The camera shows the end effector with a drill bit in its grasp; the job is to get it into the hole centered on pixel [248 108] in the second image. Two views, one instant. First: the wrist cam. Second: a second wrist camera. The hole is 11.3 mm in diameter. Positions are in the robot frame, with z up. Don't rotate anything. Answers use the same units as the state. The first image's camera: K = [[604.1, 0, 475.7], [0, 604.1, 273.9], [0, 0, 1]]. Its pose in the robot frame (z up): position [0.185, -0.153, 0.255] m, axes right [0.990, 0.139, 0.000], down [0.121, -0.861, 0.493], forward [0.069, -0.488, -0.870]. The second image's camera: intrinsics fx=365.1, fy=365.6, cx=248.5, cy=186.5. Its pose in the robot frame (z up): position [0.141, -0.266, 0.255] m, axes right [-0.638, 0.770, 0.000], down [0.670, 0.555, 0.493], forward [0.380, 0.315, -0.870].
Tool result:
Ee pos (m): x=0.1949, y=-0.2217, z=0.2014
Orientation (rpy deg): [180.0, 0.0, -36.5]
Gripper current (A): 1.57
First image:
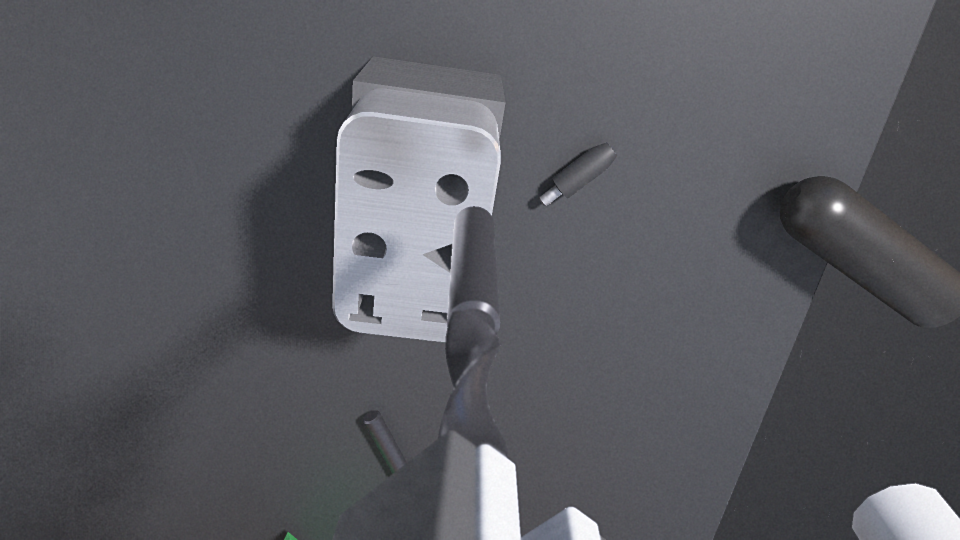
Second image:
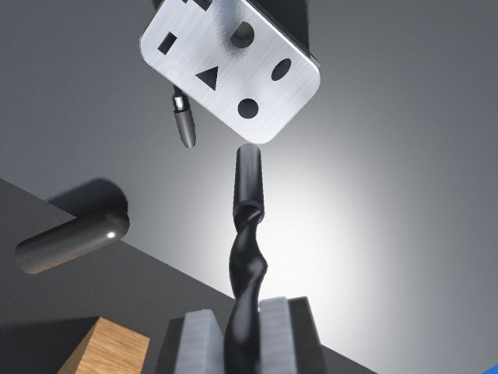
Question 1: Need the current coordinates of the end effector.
x=0.1949, y=-0.2217, z=0.2014
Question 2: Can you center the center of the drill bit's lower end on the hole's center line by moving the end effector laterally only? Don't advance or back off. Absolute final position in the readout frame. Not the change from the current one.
x=0.1881, y=-0.2278, z=0.2014
